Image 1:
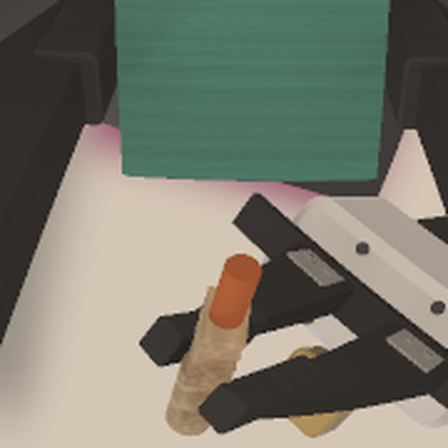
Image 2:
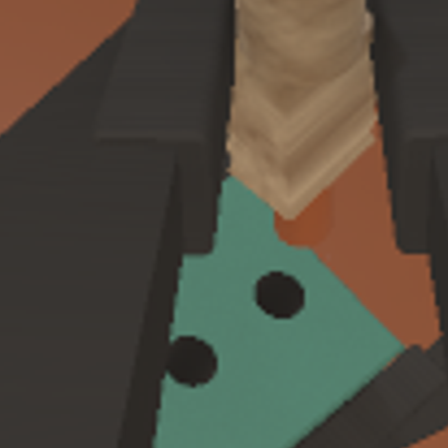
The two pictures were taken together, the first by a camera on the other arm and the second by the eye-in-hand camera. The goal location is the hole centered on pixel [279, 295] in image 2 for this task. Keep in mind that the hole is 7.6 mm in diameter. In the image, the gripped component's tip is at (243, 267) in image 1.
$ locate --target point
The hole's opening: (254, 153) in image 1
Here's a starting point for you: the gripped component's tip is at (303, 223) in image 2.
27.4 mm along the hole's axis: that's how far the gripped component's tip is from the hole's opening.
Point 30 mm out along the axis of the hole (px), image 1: (251, 298)
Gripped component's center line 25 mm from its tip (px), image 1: (219, 335)
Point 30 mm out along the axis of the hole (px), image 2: (352, 198)
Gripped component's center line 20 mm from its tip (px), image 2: (302, 141)
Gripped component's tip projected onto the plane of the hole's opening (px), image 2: (241, 310)
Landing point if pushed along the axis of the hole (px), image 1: (245, 137)
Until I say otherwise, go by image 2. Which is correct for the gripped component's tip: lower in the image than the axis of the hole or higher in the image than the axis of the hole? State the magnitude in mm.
Lower, 3.1 mm
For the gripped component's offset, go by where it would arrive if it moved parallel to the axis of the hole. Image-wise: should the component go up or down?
Up
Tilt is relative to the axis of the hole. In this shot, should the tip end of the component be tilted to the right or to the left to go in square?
It should be tilted to the left.
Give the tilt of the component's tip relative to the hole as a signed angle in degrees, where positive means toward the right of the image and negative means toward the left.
+18°
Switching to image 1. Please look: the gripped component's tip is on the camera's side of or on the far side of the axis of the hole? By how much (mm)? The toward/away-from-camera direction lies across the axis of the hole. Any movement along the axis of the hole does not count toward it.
Far side, 6.1 mm
